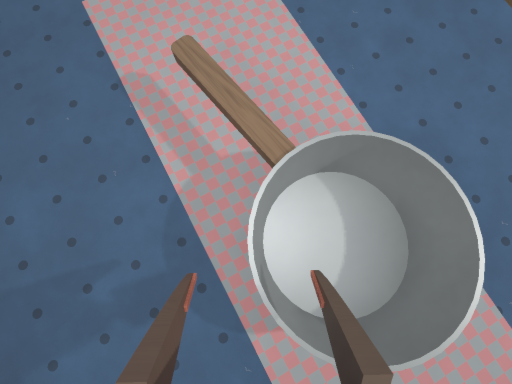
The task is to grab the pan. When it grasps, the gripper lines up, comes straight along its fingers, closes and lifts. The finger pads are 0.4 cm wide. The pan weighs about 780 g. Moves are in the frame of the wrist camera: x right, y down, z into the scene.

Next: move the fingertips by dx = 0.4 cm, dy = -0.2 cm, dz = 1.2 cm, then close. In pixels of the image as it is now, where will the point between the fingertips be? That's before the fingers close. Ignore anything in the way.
(259, 265)

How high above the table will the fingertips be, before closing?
6.0 cm

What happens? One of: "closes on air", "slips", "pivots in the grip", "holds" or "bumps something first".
pivots in the grip

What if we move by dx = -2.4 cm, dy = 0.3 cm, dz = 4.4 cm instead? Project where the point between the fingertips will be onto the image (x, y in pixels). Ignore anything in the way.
(226, 260)

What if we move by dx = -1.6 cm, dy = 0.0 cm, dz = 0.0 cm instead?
(230, 273)

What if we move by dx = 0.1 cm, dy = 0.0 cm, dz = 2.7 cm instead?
(255, 262)

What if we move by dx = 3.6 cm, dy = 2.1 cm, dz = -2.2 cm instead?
(314, 320)

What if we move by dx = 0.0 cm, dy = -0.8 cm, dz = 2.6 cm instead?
(254, 251)

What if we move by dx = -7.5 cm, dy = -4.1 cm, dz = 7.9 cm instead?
(178, 206)

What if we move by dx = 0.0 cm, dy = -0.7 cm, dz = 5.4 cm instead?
(253, 246)
